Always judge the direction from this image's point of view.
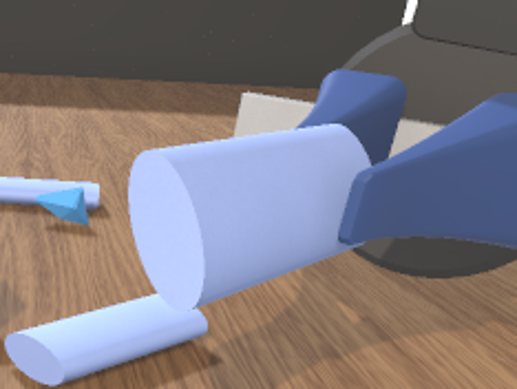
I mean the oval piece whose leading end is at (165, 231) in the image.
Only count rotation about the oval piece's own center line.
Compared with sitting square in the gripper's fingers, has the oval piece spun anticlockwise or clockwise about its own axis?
Anticlockwise
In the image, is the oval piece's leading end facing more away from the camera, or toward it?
Toward
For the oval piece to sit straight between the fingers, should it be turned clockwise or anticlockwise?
Clockwise
